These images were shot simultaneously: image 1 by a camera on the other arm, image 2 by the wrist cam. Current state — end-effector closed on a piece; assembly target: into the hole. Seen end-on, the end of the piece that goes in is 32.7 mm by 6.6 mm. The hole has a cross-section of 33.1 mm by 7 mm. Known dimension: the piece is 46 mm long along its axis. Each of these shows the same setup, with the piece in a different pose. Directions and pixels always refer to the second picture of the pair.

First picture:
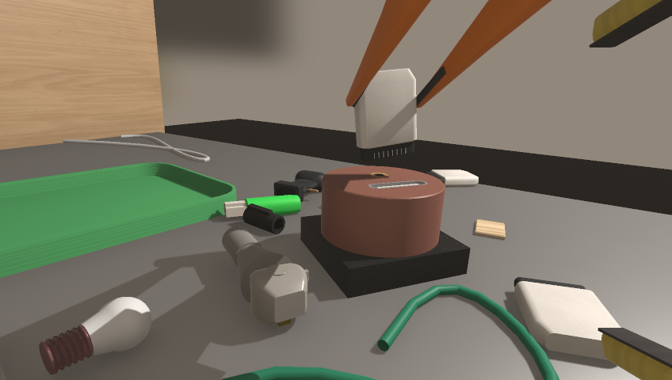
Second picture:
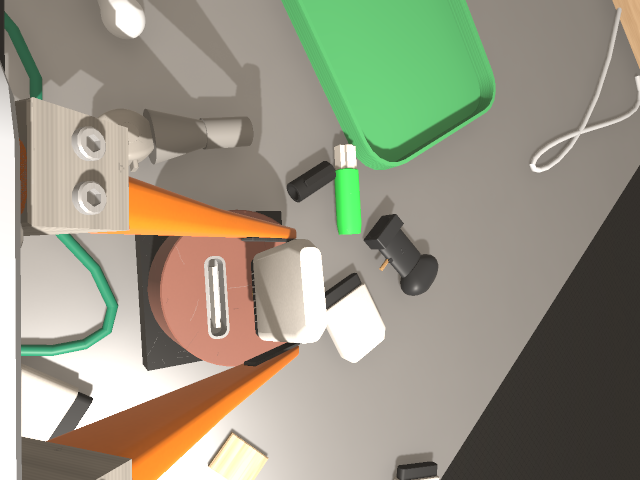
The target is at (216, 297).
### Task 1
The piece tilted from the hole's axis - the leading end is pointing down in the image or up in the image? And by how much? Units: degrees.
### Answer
Down, 7°
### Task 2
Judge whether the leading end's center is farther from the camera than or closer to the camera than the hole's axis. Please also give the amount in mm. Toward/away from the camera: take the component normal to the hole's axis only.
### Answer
Farther, 14 mm
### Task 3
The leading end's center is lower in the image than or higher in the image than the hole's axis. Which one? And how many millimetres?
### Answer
Higher, 4 mm
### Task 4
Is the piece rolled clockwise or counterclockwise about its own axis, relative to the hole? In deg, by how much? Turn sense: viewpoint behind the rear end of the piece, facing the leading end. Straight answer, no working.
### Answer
Clockwise, 3°
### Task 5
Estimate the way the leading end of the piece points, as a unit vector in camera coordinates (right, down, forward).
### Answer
[-0.49, 0.17, 0.85]
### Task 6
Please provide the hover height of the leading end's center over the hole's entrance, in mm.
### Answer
13 mm

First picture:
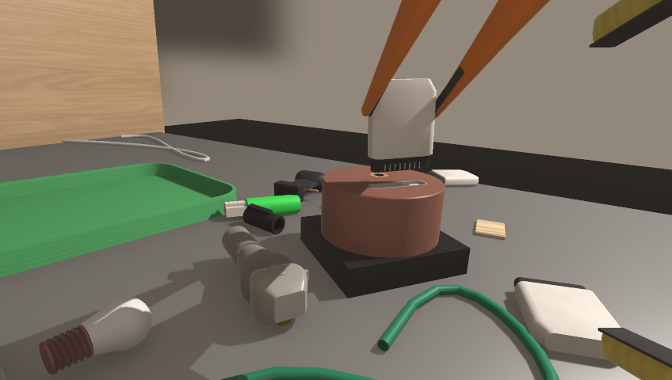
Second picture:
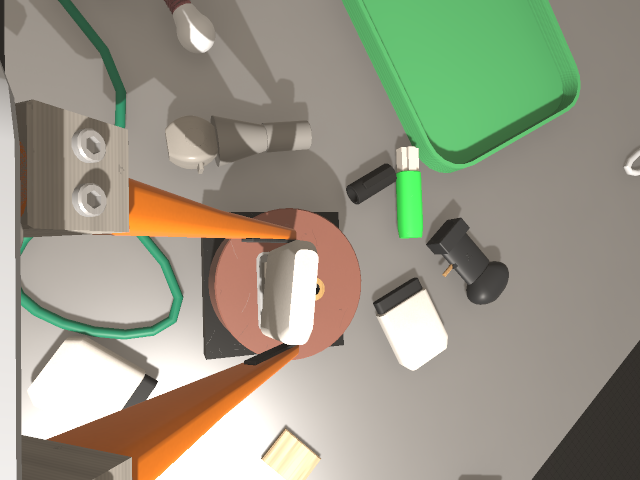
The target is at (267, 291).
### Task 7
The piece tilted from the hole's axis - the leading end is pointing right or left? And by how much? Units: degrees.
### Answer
0°
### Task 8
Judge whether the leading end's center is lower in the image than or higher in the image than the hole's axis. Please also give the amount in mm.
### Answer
0 mm
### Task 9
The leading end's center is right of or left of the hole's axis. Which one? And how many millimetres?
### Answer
0 mm
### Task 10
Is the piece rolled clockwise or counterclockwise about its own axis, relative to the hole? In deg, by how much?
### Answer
Clockwise, 8°
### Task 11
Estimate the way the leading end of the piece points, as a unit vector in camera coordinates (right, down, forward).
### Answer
[-0.33, 0.12, 0.94]
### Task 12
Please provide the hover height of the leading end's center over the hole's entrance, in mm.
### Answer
9 mm

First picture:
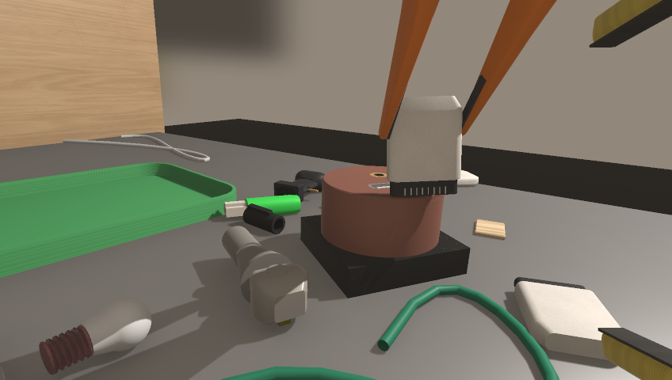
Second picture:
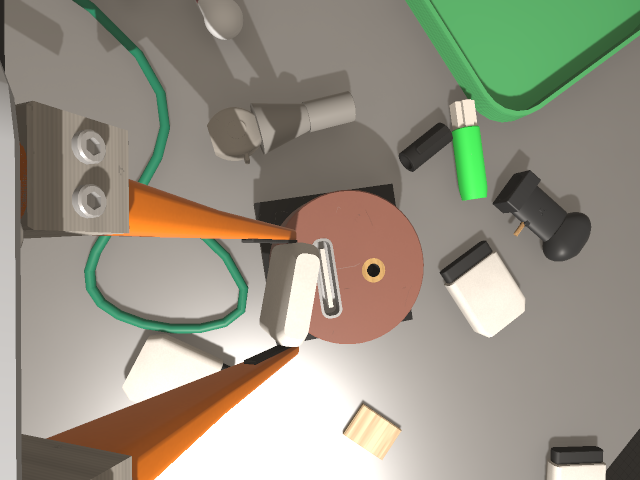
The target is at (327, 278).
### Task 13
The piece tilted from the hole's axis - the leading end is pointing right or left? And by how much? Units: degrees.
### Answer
Left, 7°
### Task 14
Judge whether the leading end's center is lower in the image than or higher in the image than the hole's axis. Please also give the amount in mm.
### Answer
Lower, 3 mm
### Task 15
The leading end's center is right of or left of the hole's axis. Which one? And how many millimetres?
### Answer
Left, 23 mm
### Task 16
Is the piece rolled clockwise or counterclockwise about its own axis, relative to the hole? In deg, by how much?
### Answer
Clockwise, 20°
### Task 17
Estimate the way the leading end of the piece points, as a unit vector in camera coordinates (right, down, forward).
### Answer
[-0.30, 0.04, 0.95]
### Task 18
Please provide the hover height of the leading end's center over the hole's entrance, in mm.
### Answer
1 mm

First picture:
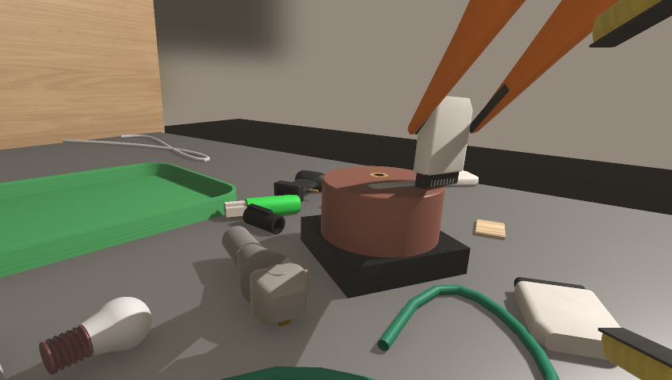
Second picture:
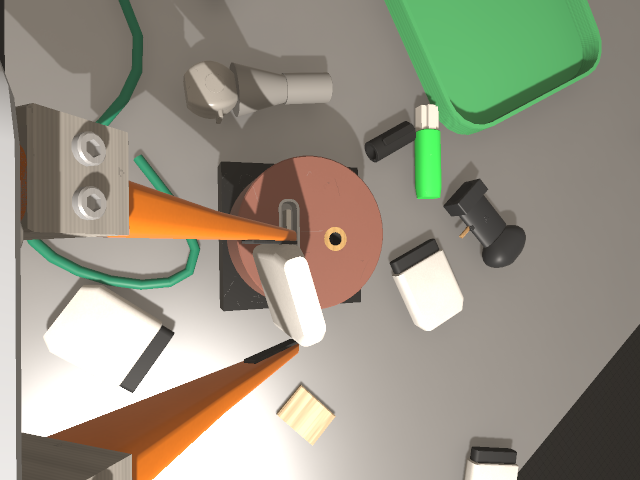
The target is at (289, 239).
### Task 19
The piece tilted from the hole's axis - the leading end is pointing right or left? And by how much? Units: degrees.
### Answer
Left, 1°
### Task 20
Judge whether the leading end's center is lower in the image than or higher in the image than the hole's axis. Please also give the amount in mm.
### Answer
Lower, 19 mm
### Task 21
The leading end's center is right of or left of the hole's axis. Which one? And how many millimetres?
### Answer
Left, 9 mm
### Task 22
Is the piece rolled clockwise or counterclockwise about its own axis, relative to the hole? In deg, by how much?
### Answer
Counterclockwise, 17°
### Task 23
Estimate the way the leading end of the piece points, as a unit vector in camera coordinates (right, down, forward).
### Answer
[-0.35, -0.02, 0.94]
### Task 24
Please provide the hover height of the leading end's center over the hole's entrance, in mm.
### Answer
1 mm

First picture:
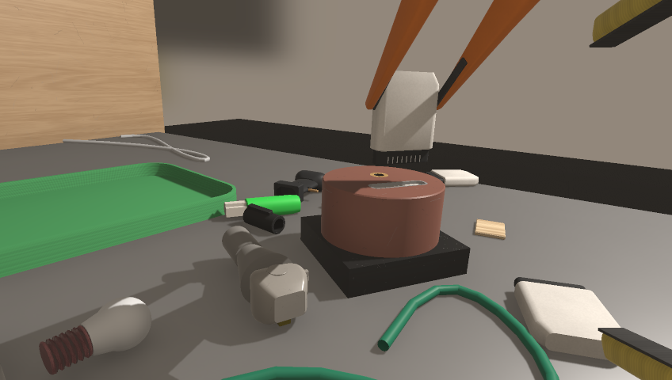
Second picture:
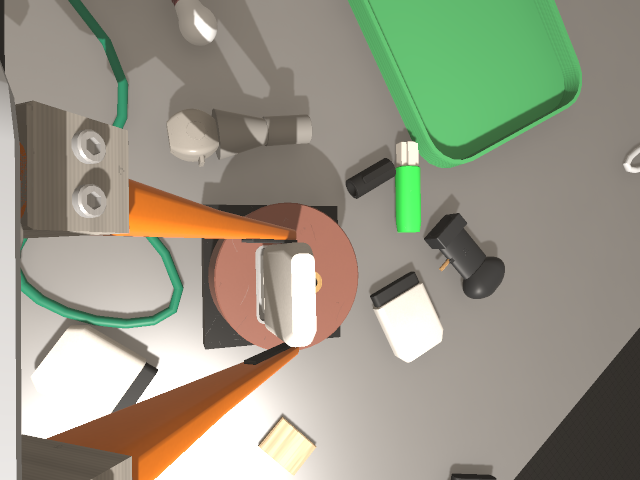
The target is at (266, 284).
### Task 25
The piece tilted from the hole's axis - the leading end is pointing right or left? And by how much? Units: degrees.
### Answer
0°
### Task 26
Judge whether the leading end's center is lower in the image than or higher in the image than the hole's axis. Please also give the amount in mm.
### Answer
0 mm
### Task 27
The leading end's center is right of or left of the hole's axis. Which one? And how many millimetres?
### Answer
0 mm
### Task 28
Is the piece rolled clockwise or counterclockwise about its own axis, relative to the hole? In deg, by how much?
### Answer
0°
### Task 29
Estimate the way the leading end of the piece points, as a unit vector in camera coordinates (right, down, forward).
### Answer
[-0.32, 0.03, 0.95]
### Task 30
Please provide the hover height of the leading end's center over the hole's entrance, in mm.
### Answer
12 mm
